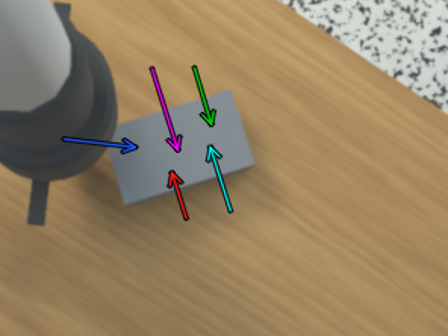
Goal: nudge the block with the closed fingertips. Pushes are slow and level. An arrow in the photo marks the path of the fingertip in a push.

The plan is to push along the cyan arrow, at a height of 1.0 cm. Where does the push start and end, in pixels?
From (230, 211) to (210, 147)

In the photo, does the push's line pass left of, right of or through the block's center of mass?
Right of it

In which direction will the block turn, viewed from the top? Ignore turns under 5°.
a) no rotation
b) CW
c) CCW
c
